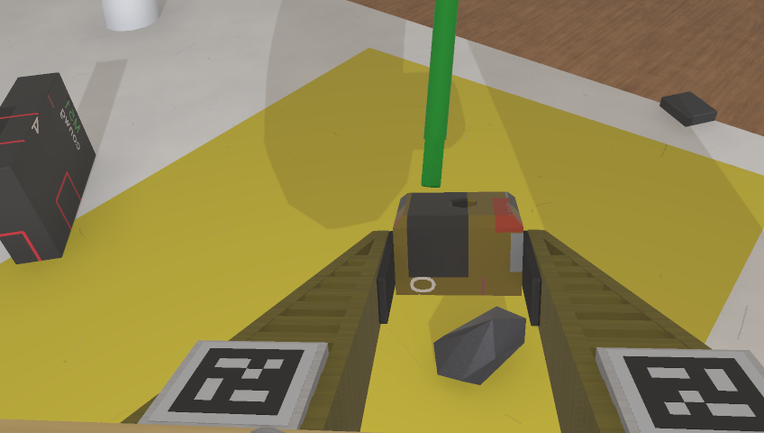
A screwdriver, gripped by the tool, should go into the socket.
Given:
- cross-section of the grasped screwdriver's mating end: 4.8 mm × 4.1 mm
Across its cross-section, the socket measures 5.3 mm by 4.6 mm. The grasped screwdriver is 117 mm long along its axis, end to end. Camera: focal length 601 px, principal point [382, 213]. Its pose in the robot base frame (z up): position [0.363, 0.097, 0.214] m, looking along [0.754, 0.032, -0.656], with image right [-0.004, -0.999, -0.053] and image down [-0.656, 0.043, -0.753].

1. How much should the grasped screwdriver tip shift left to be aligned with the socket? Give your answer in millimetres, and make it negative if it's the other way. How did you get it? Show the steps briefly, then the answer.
Tip at [430, 186], socket at [463, 202]
Gap along the axis ≈ 0.9 mm
Pushed straight in, it lands at [430, 190]
Its miss has a component of 32.3 px left
Scale that way ≈ 4.85 px/mm
Offset = 32.3 / 4.85 = 6.7 mm
=> -6.7
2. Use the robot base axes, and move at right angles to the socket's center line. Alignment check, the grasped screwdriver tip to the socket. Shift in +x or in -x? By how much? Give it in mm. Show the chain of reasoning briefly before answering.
Move right ≈ 6.7 mm, along [-0.07, -1.00, 0.03]
Move away from the camera ≈ -8.4 mm, along [0.93, -0.08, -0.36]
x: 6.7 × -0.07 + -8.4 × 0.93 = -8.3 mm
=> 8.3 mm -x
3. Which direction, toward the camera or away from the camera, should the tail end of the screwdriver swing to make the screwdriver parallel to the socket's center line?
Toward
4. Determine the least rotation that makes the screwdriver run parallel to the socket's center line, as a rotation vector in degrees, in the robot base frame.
[-7, -12, 3]
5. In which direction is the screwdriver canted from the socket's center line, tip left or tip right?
Left
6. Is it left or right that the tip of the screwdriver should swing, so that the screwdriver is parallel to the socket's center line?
Right
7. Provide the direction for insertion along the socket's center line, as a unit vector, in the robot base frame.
[-0.36, 0.00, -0.93]
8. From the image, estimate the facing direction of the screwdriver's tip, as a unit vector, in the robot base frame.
[-0.55, 0.12, -0.83]
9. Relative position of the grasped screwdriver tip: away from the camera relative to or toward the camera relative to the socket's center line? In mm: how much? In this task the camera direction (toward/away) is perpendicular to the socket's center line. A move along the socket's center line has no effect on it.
8.4 mm away
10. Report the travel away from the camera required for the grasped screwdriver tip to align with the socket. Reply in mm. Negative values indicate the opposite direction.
-8.4
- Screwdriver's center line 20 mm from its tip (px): [439, 91]
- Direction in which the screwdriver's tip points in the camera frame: [-0.08, 0.99, 0.13]
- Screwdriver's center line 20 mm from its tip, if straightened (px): [428, 92]
